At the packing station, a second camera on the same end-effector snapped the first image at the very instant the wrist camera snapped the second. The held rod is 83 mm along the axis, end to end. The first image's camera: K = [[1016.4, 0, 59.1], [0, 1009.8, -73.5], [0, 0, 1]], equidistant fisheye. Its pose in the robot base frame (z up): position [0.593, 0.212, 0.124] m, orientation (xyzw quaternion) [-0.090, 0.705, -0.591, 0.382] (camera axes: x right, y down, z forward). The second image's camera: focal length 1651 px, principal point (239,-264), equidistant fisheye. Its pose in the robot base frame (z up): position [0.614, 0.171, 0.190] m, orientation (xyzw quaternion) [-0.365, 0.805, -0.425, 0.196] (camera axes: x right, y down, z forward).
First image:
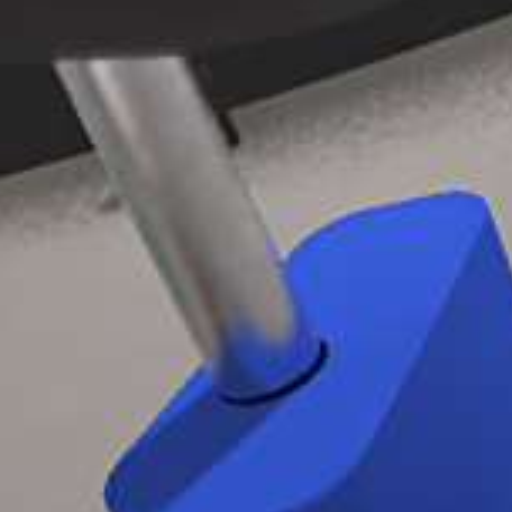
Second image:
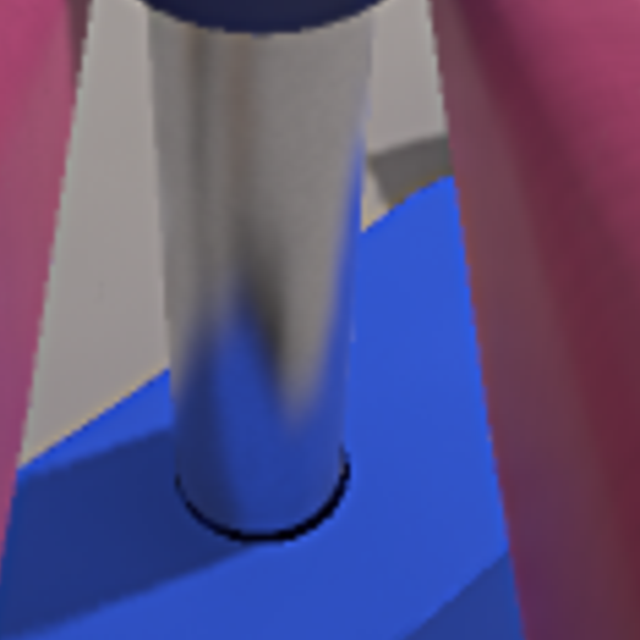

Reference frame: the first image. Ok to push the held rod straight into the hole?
Yes. It's lined up and straight, so guide it straight in.
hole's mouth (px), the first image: (273,370)
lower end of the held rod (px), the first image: (267,364)
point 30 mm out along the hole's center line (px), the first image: (181,180)
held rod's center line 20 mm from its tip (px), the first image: (207,240)
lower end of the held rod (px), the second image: (258,461)
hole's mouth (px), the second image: (262,469)
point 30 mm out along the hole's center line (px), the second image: (263,271)
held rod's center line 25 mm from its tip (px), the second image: (259,298)
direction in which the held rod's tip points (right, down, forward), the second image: [0.01, 0.83, 0.56]
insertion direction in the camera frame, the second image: [0.01, 0.83, 0.56]
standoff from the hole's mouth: 1.1 mm
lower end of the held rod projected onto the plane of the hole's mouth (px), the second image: (258,467)
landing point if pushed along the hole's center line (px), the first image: (270,370)
